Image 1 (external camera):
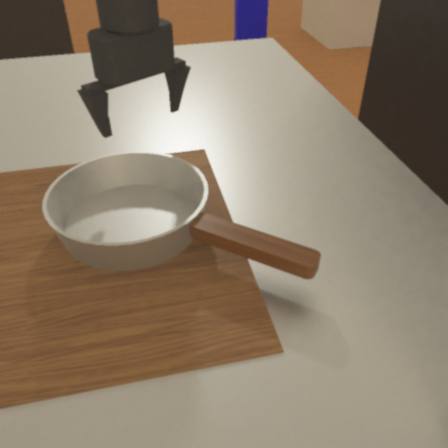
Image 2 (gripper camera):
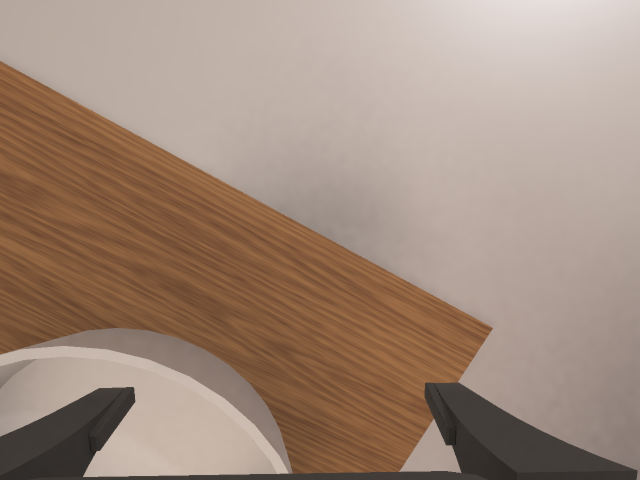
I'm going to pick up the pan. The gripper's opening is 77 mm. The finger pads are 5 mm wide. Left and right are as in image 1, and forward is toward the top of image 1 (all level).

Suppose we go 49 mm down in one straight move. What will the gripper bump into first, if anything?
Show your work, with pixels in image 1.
Path of the gripper's tip: (142, 123) to (147, 162)
Height above the table: 58 mm to 9 mm
After 21 mm, a finger hits the pan at (115, 153).
Answer: The pan
